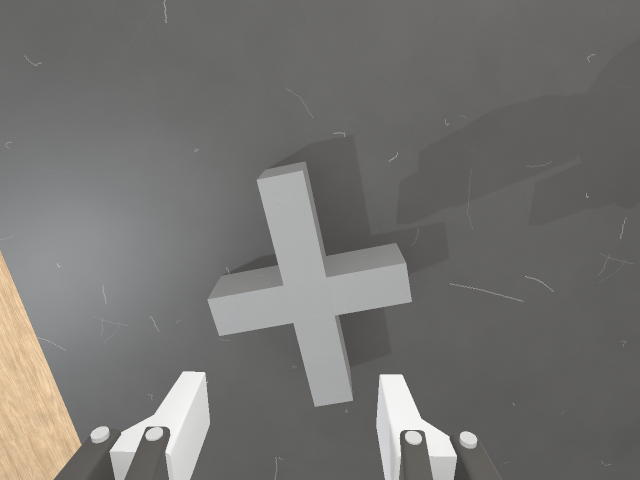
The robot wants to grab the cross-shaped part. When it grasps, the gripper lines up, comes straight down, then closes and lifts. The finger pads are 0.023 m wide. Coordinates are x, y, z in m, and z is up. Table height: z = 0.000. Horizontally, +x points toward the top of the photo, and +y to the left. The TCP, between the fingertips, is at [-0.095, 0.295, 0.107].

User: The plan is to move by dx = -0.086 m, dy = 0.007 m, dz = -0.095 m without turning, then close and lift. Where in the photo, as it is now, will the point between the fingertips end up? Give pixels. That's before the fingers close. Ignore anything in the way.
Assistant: [295, 407]

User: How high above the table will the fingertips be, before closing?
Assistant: 0.013 m

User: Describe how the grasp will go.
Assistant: The fingers miss it, and close on air.

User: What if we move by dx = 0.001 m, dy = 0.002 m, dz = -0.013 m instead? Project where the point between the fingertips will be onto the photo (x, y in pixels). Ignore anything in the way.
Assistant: [290, 372]

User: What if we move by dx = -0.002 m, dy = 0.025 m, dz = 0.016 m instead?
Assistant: [213, 439]

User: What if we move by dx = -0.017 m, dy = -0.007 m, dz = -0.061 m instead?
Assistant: [315, 343]

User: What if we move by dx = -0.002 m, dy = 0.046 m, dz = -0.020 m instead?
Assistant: [184, 370]

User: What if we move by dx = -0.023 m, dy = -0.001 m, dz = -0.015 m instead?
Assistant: [300, 420]

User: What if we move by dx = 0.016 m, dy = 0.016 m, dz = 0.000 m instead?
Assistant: [245, 360]

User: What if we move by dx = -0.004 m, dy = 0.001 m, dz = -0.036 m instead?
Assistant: [296, 350]

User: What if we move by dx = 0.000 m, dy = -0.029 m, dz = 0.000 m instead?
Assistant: [373, 400]
